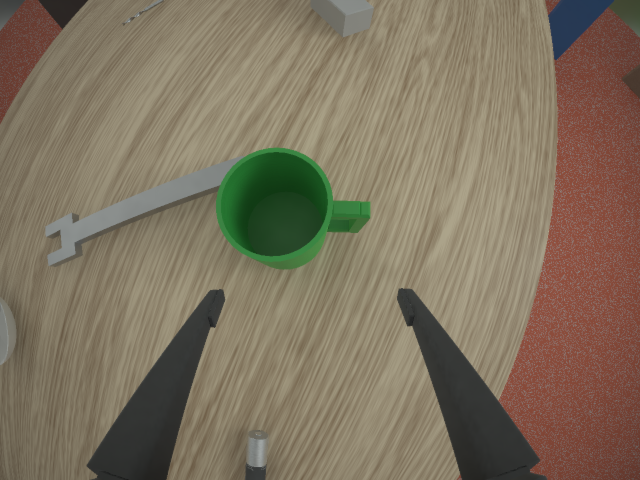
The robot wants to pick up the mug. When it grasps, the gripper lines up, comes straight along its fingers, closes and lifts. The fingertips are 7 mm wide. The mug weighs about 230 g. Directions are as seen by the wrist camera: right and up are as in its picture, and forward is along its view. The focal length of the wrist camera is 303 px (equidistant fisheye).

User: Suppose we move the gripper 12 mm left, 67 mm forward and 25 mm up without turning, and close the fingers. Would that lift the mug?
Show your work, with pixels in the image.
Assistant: Open fingertips: (237, 242) and (357, 242)
Their height above the table: 79 mm
Way in: a finger hits the mug at (233, 244).
Answer: No
